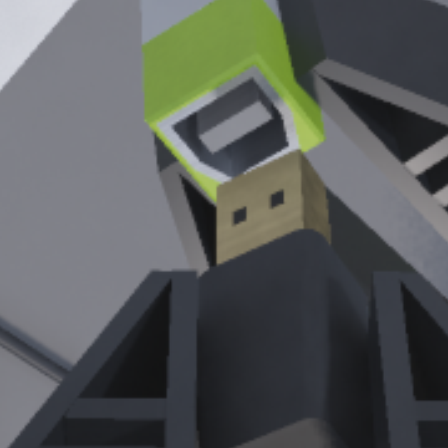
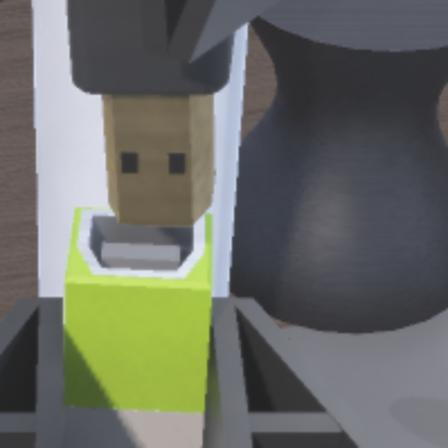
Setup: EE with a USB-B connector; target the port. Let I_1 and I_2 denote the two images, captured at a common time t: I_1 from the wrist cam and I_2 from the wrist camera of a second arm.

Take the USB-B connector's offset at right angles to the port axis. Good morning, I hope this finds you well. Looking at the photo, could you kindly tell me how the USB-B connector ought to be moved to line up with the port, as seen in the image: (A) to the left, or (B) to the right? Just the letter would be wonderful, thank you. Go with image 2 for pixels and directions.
A
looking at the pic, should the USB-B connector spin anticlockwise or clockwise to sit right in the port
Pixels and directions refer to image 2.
anticlockwise
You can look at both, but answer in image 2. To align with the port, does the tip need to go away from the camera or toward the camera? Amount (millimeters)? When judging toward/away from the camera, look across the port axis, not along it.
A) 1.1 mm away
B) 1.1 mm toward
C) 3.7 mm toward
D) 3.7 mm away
D
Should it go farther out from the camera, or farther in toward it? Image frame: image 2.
Farther out from the camera, 3.7 mm.
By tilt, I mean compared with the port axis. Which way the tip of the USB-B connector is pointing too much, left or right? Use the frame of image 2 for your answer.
It points too much to the right.
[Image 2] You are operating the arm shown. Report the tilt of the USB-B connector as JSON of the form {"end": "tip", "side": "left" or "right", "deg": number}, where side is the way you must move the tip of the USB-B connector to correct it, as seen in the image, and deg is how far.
{"end": "tip", "side": "left", "deg": 4}
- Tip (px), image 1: [278, 194]
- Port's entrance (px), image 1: [236, 132]
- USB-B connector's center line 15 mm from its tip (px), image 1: [282, 312]
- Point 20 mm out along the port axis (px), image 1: [250, 273]
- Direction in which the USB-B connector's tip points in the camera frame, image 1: [0.00, -0.65, 0.76]
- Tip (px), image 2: [160, 201]
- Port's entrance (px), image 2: [141, 243]
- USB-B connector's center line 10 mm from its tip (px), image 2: [156, 87]
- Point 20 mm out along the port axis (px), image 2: [148, 20]
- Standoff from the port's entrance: 6.4 mm
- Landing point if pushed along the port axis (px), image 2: [158, 269]
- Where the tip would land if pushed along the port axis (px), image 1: [273, 152]
